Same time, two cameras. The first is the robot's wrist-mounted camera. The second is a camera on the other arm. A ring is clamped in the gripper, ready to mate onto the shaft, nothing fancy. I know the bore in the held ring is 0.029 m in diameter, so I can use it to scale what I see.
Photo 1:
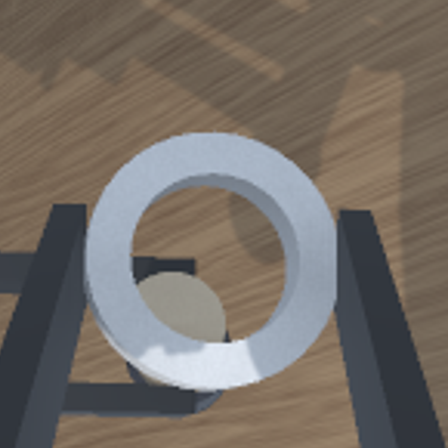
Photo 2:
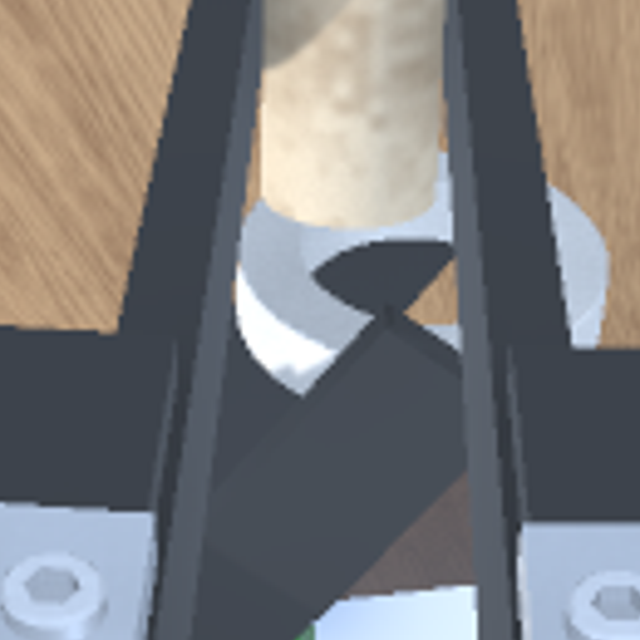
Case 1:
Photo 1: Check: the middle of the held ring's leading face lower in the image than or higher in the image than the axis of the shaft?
Higher

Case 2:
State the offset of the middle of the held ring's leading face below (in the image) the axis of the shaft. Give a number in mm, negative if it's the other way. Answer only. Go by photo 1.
-9.0

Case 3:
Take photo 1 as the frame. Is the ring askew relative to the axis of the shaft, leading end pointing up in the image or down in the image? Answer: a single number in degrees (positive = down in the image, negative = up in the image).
-1

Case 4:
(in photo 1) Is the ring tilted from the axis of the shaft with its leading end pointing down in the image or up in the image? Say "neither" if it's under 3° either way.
neither

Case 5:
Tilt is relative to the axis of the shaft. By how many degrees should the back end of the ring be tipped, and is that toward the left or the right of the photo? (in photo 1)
11°, toward the left.

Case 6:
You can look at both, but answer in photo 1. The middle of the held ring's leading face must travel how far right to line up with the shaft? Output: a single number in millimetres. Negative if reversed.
-6.3

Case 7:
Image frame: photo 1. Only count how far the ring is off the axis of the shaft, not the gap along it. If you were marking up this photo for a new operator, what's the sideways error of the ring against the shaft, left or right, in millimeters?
Right, 6.3 mm
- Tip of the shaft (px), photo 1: (171, 324)
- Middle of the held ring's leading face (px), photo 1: (206, 266)
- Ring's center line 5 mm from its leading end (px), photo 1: (211, 261)
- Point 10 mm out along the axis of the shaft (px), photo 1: (170, 316)
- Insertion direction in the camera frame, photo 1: [0.01, 0.27, 0.96]
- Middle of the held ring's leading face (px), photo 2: (424, 248)
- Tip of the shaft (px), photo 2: (348, 192)
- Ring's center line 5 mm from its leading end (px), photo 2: (421, 282)
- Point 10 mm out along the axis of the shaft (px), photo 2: (345, 272)
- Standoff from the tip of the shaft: 9.7 mm
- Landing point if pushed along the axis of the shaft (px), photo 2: (427, 173)
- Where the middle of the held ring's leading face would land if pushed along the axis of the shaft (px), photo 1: (206, 275)

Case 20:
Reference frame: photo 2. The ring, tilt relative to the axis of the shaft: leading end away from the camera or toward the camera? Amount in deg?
Toward, 11°

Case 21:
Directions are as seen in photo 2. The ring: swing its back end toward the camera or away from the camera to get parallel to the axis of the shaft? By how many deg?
Toward, 11°
